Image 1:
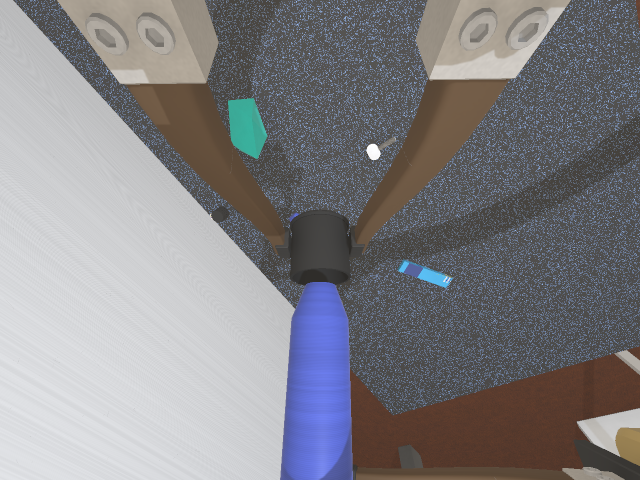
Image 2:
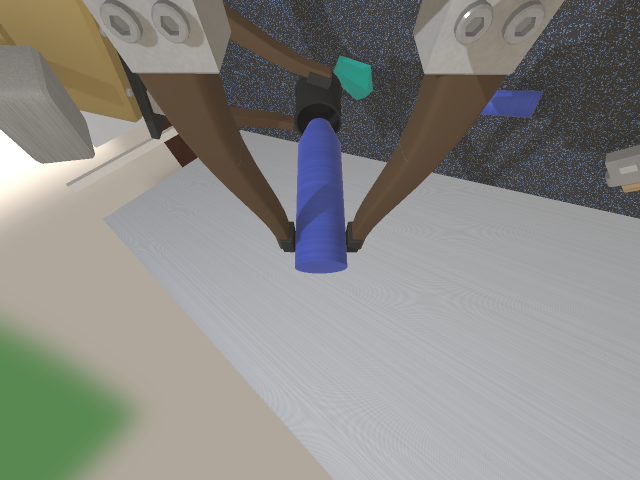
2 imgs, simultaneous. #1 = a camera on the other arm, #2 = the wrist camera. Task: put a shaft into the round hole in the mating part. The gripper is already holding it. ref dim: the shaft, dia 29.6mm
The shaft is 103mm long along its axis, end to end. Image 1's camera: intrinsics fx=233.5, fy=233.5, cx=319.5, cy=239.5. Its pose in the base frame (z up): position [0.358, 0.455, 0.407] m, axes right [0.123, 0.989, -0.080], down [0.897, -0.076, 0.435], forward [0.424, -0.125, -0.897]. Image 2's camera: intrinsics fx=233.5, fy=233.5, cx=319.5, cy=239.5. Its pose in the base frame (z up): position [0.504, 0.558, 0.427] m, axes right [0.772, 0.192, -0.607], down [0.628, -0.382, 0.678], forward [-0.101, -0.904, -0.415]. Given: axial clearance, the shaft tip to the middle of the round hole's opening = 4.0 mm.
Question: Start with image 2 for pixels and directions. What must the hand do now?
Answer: Tilt the shaft's rear end 2 degrees toward the camera, pivoting on its tip. Move the shaft 0.6 mm left. Then guide it straight in.
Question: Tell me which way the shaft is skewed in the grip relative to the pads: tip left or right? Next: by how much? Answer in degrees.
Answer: Left, 1 degree
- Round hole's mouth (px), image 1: x=320, y=278
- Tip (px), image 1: x=320, y=285
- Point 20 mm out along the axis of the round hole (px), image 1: x=320, y=315
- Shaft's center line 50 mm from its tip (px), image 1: x=318, y=392
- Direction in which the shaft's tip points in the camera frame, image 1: [0.02, -0.91, 0.42]
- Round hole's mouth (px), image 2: x=318, y=123
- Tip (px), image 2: x=319, y=127
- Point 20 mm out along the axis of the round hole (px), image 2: x=318, y=144
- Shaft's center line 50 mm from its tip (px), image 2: x=319, y=187
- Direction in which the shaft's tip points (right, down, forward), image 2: [-0.01, -0.94, 0.35]
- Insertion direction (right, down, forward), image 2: [0.00, -0.92, 0.39]
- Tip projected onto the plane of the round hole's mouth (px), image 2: x=319, y=123
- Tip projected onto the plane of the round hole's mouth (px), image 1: x=320, y=278
